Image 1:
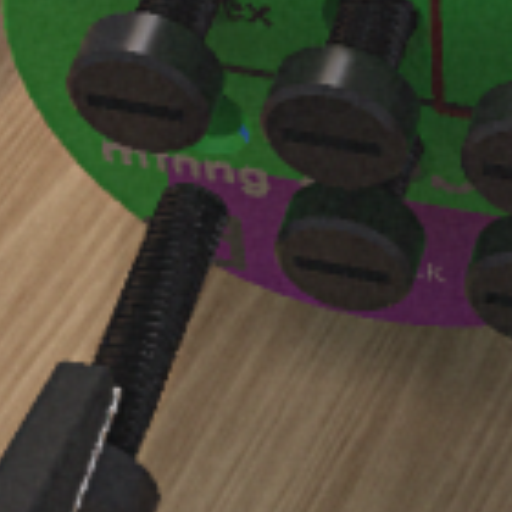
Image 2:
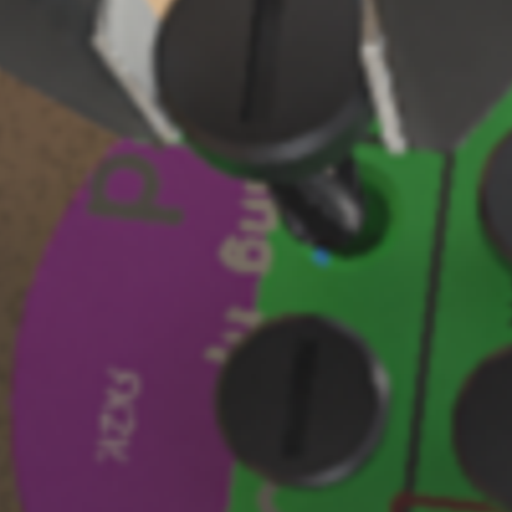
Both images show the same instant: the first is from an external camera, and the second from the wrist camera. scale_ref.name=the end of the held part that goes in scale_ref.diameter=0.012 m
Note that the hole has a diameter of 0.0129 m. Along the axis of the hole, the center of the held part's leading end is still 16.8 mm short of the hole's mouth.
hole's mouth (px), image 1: [202, 119]
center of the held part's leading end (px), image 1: [195, 205]
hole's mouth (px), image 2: [346, 214]
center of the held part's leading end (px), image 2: [324, 210]
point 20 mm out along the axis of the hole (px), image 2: [334, 177]
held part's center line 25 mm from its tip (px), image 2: [304, 157]
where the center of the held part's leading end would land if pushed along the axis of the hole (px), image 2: [335, 239]
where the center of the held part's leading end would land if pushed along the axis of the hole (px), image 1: [226, 128]

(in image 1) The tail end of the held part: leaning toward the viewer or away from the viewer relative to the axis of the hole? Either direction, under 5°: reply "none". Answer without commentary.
none

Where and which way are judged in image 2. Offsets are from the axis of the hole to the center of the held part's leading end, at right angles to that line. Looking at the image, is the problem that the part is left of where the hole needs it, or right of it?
It's left of it.

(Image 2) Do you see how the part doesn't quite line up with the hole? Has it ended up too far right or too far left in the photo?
It's ended up too far left.
